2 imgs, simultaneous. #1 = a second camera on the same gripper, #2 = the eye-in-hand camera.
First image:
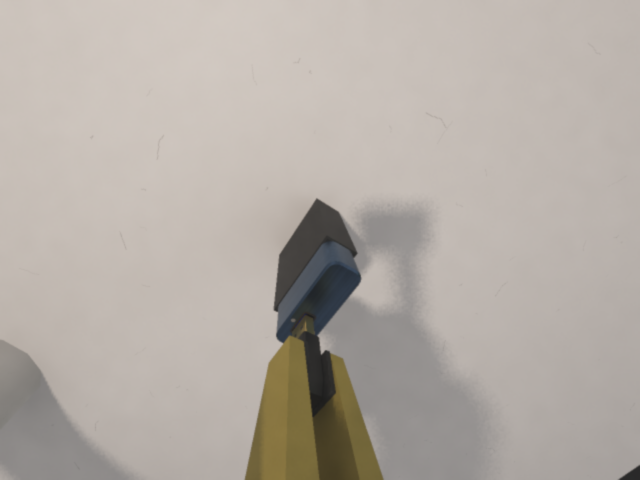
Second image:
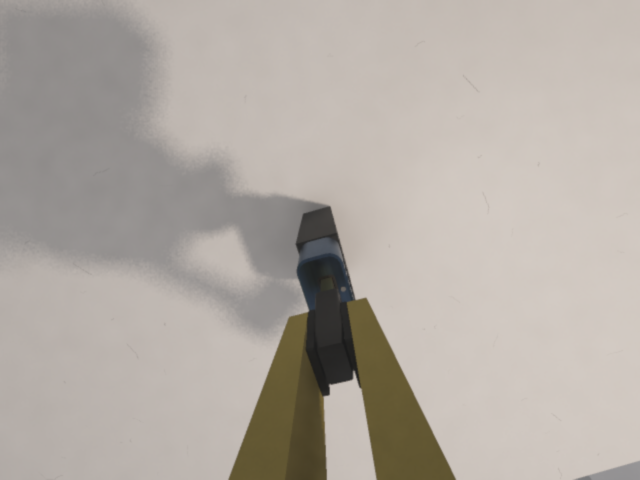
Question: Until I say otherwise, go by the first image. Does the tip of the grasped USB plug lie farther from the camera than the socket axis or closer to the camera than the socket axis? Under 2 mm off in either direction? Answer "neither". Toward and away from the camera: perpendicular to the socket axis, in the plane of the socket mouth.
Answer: neither
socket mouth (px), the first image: (303, 324)
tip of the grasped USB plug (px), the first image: (302, 325)
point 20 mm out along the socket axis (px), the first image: (304, 357)
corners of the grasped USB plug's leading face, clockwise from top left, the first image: (305, 314), (313, 318), (299, 335), (291, 331)
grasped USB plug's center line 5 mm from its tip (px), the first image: (302, 332)
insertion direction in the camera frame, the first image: [-0.08, -0.42, 0.90]
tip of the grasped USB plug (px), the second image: (330, 291)
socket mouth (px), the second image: (329, 292)
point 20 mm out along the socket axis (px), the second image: (332, 321)
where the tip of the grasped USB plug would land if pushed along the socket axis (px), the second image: (330, 291)
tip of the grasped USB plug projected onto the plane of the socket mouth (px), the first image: (302, 324)
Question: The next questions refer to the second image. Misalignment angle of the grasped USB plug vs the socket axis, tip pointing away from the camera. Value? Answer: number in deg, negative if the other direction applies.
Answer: 0
